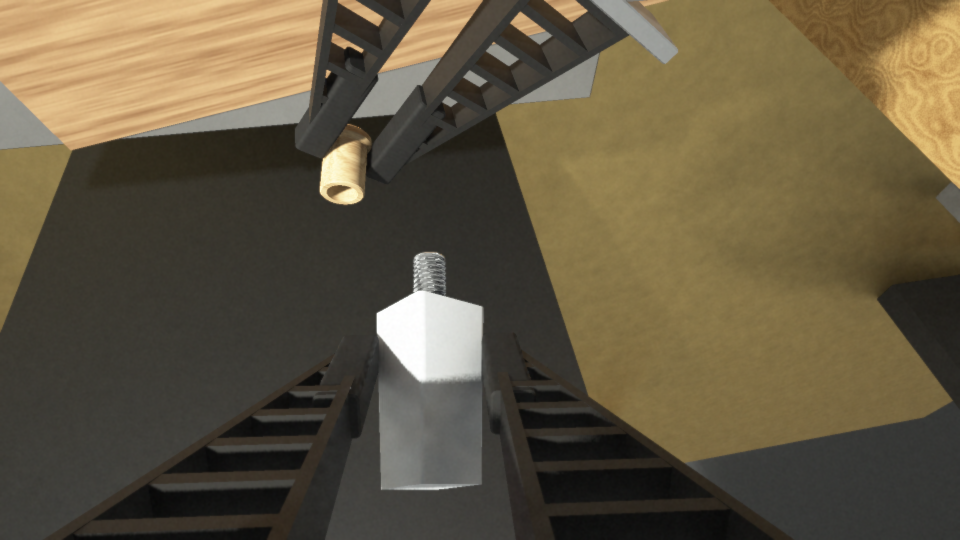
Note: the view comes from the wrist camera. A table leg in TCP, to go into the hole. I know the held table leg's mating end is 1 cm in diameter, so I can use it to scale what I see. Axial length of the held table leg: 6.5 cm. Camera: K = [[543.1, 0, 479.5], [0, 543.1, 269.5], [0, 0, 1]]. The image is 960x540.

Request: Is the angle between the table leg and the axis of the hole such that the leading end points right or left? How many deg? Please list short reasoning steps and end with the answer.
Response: Leading end at (429, 258)
50 mm back along its center line: (430, 426)
If it were straight, that would be at (428, 426)
The difference has a component of 1.6 px right
At about 3.73 px/mm, that's 1.6 / 3.73 = 0.4 mm
Its tail end leans asin(0.4 / 50) = 0° that way
Final answer: 0°
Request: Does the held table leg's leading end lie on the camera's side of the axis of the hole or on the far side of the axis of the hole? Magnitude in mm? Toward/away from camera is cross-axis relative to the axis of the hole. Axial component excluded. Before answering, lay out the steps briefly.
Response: Leading end at (429, 258), hole at (342, 193)
Gap along the axis ≈ 29.4 mm
Pushed straight in, it lands at (429, 177)
Its miss has a component of 22.0 px towards the camera
Scale that way ≈ 1.64 px/mm
Offset = 22.0 / 1.64 = 13.4 mm
Final answer: camera's side, 13.4 mm
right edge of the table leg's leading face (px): (445, 259)
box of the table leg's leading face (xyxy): [413, 251, 445, 265]
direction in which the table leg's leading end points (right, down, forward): [-0.04, -0.91, 0.42]
